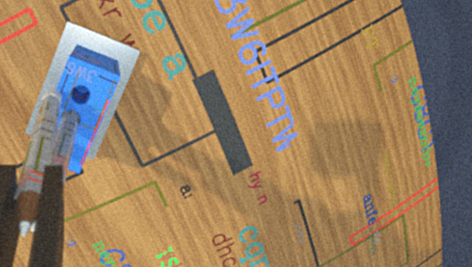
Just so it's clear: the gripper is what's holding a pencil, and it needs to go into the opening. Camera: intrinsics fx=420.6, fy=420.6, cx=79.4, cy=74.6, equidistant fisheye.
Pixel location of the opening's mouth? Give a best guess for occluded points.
(80, 94)

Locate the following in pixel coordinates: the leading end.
(52, 96)

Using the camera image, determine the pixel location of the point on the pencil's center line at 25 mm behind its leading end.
(48, 114)

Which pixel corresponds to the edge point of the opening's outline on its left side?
(70, 94)

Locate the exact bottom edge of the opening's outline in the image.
(80, 104)

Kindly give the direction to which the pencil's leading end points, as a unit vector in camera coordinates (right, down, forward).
[0.00, -0.24, 0.97]

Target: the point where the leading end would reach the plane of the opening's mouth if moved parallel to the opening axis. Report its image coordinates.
(54, 92)

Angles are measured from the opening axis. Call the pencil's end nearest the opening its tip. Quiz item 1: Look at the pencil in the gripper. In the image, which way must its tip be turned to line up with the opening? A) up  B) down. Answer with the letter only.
B

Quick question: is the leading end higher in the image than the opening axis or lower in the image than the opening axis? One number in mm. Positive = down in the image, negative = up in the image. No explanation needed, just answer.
-0.9

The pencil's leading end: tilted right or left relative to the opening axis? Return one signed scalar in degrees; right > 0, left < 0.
-4
